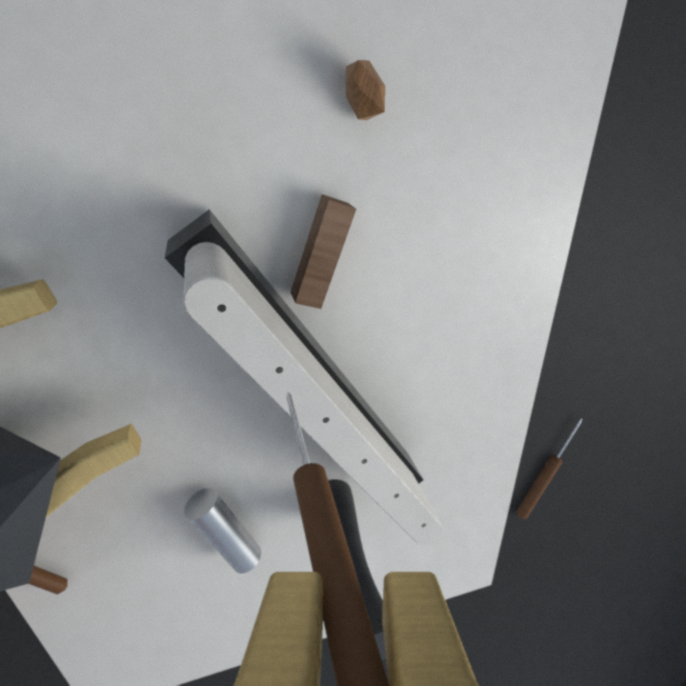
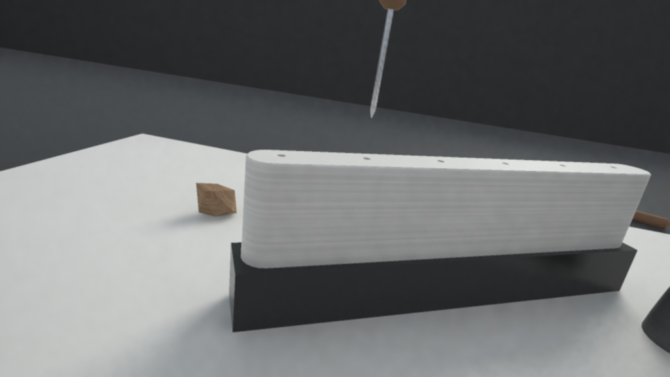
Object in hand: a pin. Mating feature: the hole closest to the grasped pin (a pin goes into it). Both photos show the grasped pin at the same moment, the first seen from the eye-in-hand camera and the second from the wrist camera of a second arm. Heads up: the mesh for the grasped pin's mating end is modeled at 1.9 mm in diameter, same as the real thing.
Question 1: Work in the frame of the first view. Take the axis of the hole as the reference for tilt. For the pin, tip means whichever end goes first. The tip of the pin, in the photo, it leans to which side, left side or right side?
right
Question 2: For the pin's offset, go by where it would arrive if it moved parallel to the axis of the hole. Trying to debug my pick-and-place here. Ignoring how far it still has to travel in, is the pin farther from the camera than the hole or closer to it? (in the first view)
Closer
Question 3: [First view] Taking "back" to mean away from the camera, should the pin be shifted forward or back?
back
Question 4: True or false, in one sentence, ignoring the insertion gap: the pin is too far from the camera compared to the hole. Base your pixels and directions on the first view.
False, it is not too far from the camera.
